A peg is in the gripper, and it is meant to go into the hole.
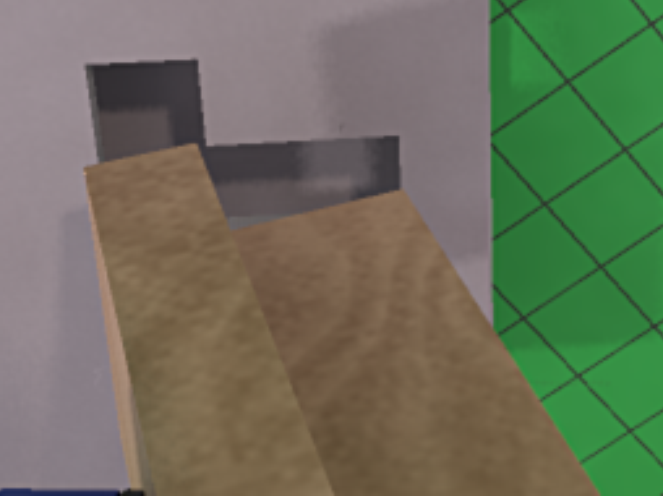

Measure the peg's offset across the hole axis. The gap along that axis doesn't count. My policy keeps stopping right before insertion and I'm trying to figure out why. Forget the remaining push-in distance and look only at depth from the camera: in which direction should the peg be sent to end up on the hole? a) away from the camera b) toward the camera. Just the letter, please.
b
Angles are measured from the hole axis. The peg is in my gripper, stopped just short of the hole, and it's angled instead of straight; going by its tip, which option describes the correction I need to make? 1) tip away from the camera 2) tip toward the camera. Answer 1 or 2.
2
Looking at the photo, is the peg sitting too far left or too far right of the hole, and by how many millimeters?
Too far right, 1.7 mm
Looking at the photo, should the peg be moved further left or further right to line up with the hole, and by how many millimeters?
Further left, 1.7 mm
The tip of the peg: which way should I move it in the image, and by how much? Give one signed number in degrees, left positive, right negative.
-17°
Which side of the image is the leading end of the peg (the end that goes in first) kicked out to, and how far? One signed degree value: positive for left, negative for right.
17°
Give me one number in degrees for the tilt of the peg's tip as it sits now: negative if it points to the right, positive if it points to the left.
+17°
